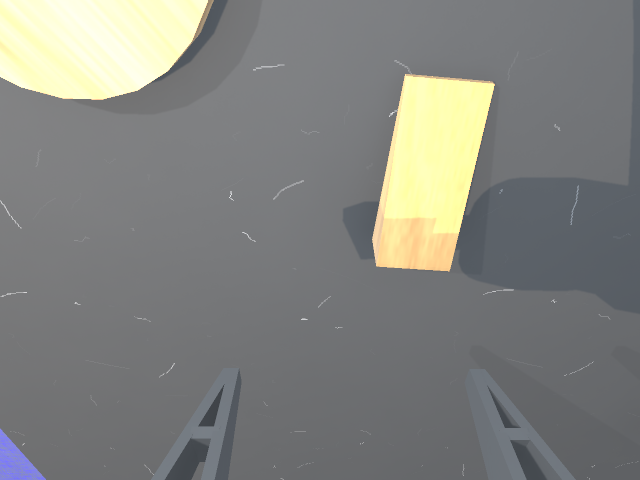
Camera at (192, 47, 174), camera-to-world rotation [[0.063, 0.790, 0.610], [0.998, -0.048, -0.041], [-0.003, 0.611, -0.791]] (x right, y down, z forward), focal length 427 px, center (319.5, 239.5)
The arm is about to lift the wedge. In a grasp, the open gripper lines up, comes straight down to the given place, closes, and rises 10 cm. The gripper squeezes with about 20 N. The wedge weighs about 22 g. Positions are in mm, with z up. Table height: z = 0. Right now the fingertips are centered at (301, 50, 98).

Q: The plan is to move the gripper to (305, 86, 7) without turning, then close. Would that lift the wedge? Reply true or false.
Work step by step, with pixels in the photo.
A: Open fingertips: (348, 208) and (491, 209)
Their height above the table: 7 mm
Way in: clear.
The fingers overlap it by 10 mm from their tips.
Width at the pads: 35 mm
Once gripped, the pads press on it about 5° from head-on.
Weight: about 22 g
Center of mass: (422, 198), 6 mm horizontally from the middle of where it's gripped
The pads can hold that.
Answer: true
